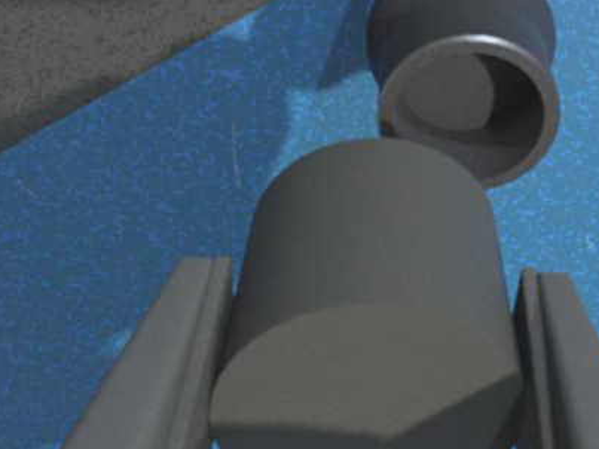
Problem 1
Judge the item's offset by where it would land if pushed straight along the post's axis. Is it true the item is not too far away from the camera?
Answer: No

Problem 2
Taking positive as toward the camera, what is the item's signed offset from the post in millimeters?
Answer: -8 mm

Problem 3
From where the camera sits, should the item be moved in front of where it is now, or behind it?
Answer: in front

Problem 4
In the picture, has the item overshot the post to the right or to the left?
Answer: It has overshot to the left.

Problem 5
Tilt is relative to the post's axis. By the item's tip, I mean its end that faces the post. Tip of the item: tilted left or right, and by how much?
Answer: Left by 2°

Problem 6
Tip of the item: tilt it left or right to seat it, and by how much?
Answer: Right by 2°
